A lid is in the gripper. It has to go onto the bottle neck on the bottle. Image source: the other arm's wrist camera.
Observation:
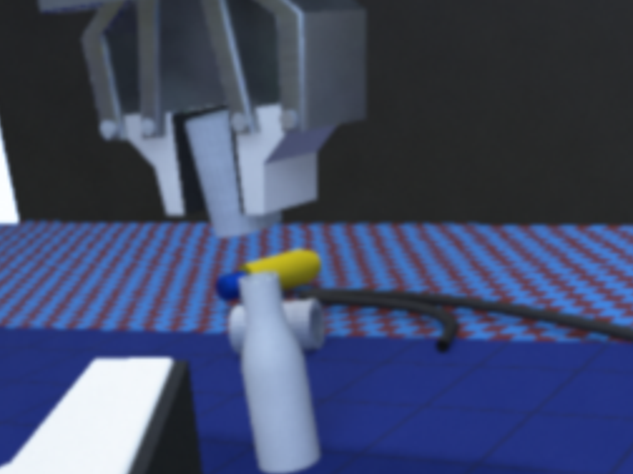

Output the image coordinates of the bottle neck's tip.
(258, 276)

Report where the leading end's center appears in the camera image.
(248, 226)

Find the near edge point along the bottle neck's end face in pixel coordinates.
(259, 280)

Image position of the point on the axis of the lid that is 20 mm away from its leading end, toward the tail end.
(230, 154)

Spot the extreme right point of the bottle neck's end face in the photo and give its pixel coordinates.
(277, 273)

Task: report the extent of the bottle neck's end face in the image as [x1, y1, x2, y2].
[239, 271, 277, 282]

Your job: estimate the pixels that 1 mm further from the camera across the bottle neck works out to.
0.8

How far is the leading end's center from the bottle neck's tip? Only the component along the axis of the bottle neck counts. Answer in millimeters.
13.8 mm

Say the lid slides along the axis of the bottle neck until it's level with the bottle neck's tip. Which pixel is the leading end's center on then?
(257, 277)

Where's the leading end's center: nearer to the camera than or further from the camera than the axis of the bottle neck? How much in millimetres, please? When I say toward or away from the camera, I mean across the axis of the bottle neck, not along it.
Can't tell exactly from this view: probably between 8.0 mm nearer and 6.0 mm further. I'd look again from closer, or from another side.

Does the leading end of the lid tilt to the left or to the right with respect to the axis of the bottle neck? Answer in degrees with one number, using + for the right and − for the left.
4.7

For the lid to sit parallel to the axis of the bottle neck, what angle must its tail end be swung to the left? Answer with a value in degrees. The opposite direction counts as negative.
-4.7
